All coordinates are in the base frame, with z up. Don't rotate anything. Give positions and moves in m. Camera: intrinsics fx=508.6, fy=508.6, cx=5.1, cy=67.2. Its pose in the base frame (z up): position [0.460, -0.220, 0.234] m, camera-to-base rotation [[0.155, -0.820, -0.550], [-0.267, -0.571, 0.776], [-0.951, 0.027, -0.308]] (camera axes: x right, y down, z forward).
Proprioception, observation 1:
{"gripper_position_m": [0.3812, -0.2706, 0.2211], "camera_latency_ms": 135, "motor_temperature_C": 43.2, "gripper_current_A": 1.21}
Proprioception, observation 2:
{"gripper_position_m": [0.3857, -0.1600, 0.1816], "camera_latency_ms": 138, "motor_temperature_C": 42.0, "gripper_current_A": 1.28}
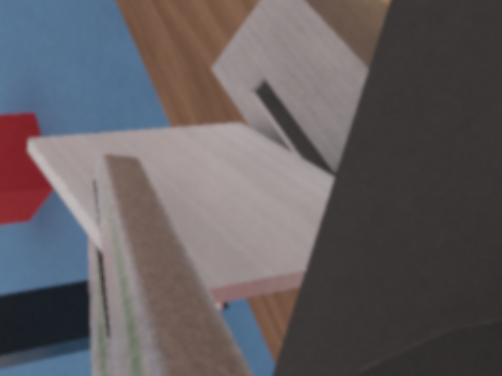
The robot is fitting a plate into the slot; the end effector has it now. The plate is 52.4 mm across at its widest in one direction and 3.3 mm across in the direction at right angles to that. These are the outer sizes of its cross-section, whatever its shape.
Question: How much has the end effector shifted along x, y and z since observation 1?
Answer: [0.0045, 0.1106, -0.0395]

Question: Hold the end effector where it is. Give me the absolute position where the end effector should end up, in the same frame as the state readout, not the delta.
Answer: [0.3857, -0.1600, 0.1816]

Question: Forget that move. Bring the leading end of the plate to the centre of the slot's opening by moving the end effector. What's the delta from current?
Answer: [-0.0008, 0.0015, -0.0020]
